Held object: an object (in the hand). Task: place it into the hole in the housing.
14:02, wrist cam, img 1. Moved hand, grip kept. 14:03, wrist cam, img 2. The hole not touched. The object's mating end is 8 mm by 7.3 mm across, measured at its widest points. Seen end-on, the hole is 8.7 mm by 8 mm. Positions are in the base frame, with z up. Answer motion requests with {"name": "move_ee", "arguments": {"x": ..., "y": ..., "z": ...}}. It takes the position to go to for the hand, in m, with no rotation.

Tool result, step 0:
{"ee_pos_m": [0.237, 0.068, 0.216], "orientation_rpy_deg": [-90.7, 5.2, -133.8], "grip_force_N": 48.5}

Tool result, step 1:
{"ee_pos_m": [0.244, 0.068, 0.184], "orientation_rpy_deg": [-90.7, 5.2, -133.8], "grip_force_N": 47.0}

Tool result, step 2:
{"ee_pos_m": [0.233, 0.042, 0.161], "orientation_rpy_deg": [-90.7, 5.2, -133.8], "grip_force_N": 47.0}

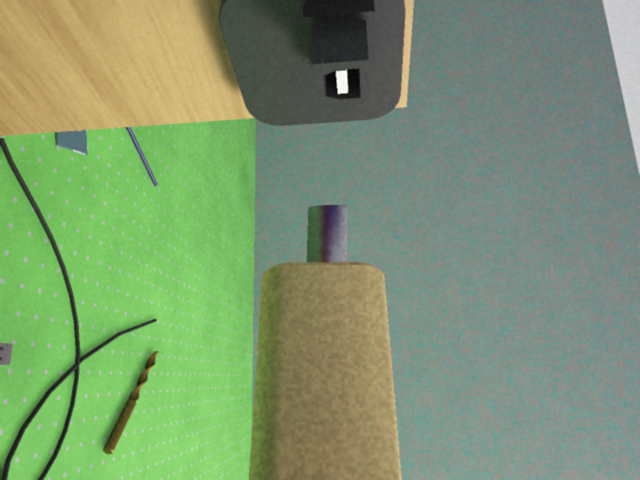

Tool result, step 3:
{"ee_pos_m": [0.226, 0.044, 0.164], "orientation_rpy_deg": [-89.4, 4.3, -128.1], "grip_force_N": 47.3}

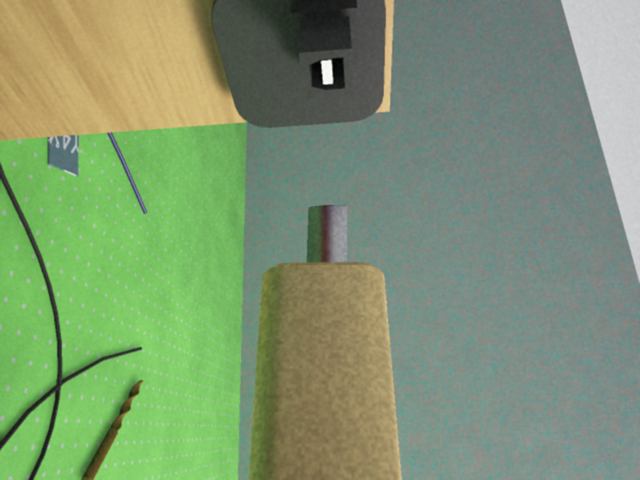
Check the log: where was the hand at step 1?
[0.244, 0.068, 0.184]
